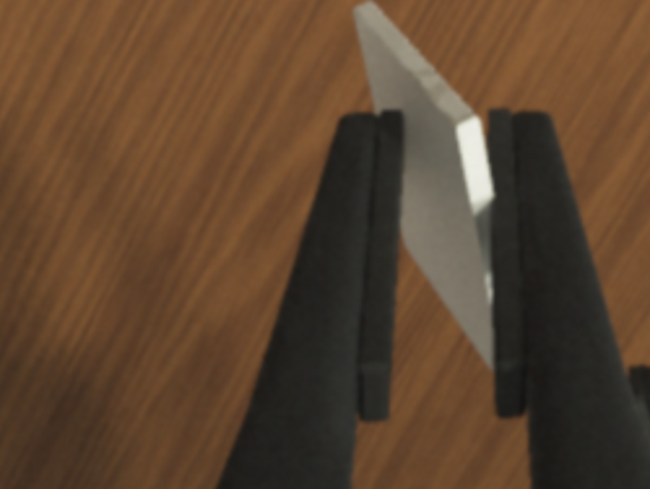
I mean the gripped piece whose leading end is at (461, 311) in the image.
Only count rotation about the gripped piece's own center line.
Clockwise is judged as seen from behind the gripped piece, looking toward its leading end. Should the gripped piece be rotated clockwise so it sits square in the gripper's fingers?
Yes
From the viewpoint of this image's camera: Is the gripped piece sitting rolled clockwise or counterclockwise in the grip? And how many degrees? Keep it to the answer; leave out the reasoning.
Counterclockwise, 27 degrees
